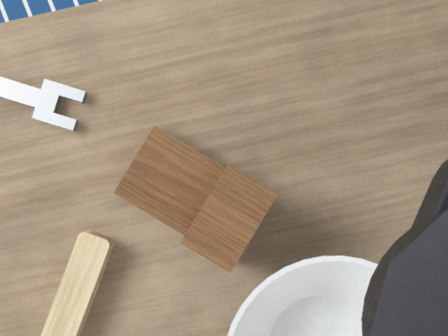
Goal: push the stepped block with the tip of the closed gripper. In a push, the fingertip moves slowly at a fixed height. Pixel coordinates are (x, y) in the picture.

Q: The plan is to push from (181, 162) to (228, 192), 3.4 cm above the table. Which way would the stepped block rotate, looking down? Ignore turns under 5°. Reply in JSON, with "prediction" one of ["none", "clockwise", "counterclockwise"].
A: {"prediction": "clockwise"}

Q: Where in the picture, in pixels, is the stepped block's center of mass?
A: (210, 205)

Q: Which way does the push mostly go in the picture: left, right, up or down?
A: right
